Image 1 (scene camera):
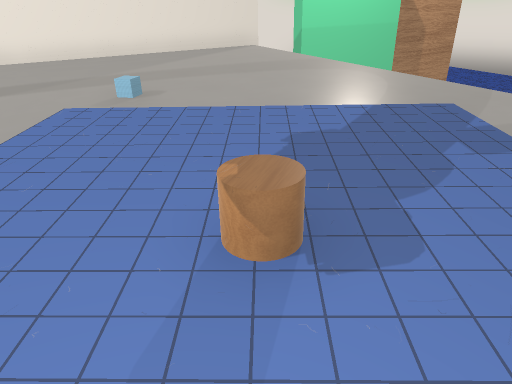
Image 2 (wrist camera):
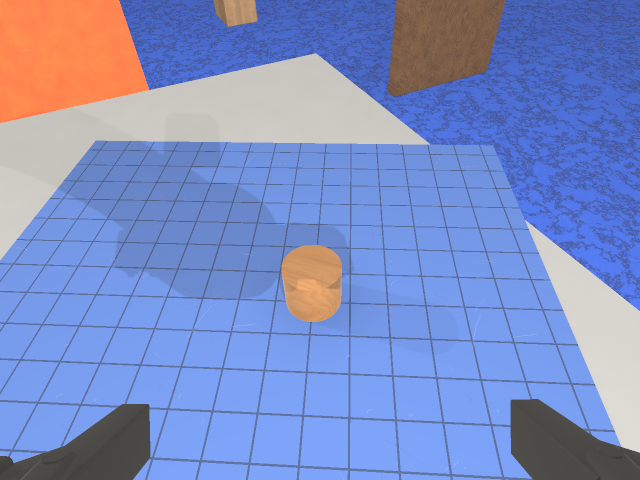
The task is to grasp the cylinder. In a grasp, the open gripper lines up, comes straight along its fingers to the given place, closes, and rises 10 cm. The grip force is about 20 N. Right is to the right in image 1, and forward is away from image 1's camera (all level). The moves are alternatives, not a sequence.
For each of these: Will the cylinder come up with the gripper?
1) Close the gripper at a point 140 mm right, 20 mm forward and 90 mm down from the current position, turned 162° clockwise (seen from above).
Yes.
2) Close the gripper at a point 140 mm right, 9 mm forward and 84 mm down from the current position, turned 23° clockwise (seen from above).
Yes.
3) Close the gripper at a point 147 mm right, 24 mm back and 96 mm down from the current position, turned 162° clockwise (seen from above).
No.
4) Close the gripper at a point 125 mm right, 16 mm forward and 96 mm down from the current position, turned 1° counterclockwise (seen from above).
Yes.
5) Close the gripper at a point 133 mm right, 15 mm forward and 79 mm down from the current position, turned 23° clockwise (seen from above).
Yes.
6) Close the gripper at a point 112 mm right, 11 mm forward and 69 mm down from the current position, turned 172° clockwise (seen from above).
No.
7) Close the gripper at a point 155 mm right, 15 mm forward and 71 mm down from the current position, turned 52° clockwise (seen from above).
No.
